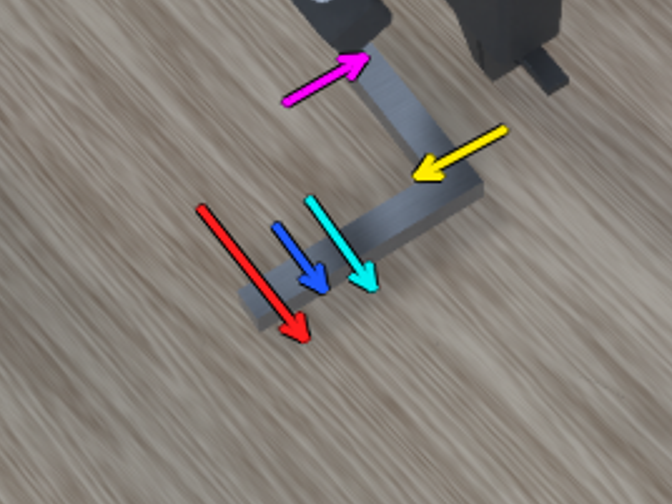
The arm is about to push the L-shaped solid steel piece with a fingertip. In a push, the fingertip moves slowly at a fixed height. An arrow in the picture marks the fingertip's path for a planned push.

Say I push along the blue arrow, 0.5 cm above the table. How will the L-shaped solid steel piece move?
It slides, and turns counterclockwise by about 20° (seen from above).
